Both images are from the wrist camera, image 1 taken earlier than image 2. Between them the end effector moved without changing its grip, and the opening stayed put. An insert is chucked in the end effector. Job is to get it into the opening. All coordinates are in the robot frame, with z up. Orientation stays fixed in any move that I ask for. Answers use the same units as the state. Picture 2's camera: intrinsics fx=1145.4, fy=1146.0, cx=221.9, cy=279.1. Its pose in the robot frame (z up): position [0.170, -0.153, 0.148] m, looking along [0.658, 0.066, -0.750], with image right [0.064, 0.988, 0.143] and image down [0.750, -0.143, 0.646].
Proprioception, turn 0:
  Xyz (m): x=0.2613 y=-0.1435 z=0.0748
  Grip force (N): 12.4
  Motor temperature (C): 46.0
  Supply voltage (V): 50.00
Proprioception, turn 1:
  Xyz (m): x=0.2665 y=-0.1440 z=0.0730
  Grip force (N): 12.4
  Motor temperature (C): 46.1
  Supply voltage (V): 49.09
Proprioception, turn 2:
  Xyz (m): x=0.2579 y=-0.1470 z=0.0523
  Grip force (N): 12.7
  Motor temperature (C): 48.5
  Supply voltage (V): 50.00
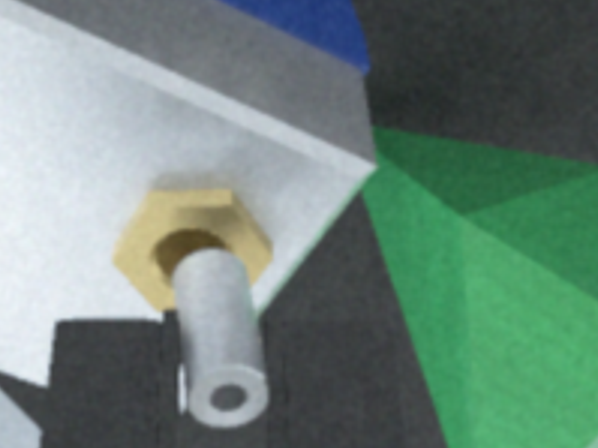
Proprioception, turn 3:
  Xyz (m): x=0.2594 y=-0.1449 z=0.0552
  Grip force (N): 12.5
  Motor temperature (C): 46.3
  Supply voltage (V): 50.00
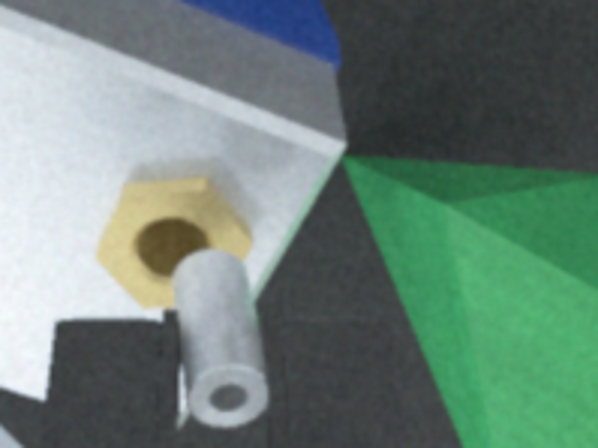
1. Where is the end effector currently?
x=0.2594 y=-0.1449 z=0.0552
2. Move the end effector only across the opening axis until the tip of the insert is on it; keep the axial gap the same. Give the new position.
x=0.2610 y=-0.1497 z=0.0546
